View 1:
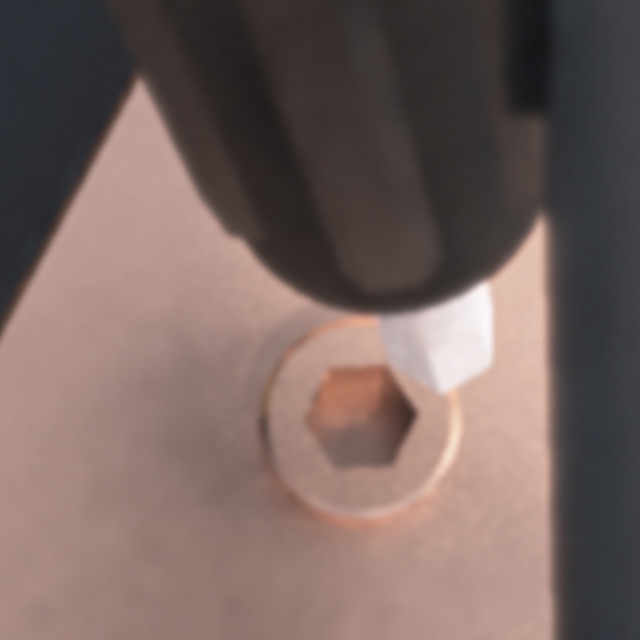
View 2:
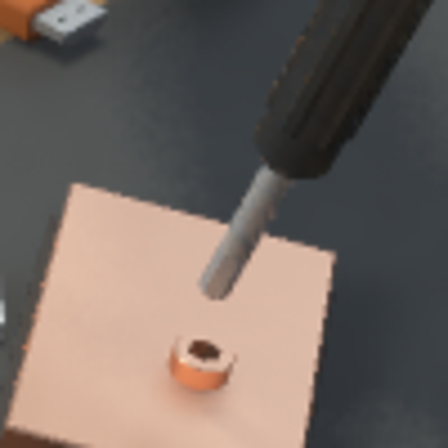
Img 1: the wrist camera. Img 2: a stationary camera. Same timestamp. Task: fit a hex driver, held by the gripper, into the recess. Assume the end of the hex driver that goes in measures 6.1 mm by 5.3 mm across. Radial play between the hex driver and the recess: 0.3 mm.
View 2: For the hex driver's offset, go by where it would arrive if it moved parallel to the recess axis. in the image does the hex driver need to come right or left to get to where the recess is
right
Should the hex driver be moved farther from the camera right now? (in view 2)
Yes
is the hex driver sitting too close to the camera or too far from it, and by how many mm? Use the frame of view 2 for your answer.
too close to the camera, 3.5 mm
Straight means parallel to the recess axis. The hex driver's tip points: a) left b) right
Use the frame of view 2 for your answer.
a
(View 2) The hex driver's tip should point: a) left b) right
b
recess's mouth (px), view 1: [360, 416]
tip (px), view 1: [442, 339]
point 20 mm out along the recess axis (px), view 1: [378, 361]
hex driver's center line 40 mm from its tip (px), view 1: [373, 107]
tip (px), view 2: [212, 291]
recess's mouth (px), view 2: [204, 351]
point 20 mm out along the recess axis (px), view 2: [233, 265]
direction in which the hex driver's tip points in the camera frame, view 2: [-0.31, 0.66, 0.68]
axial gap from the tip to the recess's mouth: 15.6 mm
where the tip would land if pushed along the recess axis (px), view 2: [189, 358]
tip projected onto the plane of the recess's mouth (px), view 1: [423, 384]
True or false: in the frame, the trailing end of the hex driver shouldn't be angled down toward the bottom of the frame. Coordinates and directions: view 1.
False
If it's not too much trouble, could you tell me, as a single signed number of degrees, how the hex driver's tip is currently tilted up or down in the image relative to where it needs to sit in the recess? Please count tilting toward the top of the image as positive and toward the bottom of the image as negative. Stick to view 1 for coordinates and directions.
-5°
